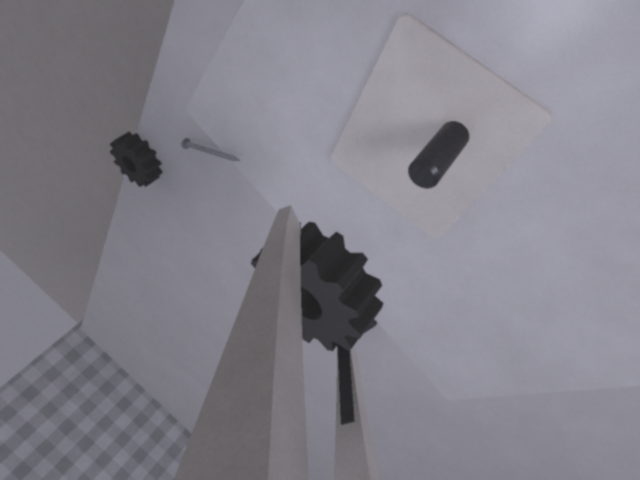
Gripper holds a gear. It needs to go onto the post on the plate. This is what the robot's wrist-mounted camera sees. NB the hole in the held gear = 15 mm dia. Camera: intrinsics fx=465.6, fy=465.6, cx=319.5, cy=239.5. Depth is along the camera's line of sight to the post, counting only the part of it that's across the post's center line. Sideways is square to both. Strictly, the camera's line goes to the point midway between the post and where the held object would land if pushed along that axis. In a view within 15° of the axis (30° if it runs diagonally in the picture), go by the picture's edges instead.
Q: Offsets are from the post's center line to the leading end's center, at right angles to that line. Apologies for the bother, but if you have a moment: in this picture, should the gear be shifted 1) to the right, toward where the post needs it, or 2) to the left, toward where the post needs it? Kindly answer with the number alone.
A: 1
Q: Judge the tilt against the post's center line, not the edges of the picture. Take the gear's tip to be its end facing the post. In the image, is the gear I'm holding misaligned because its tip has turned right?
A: Yes
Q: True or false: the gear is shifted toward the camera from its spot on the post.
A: False
